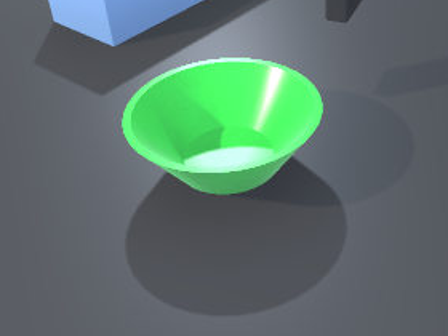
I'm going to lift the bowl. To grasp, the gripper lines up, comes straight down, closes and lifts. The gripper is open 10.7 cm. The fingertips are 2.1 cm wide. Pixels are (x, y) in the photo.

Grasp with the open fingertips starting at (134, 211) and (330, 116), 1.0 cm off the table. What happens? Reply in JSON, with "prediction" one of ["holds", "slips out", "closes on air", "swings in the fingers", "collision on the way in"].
{"prediction": "holds"}
